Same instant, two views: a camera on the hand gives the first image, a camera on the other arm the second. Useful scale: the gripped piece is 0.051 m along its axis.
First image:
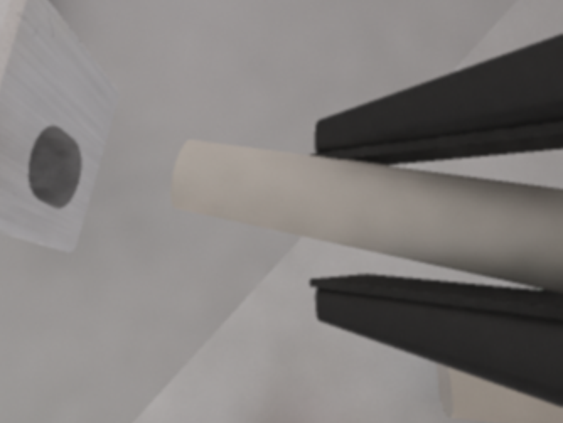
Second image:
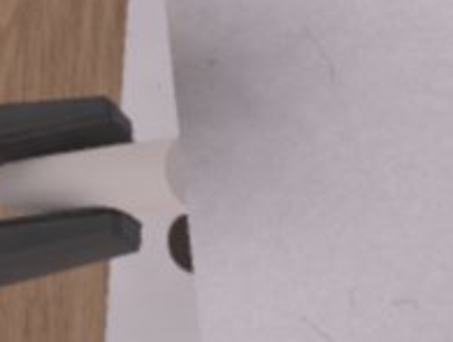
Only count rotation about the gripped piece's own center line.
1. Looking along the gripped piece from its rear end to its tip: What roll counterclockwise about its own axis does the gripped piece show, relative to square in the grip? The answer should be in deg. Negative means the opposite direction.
1

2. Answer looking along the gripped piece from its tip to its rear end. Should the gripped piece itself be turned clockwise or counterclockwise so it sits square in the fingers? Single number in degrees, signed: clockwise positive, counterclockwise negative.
-1

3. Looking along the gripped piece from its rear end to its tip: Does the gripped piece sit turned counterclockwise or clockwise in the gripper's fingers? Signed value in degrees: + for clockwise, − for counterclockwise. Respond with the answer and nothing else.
-1
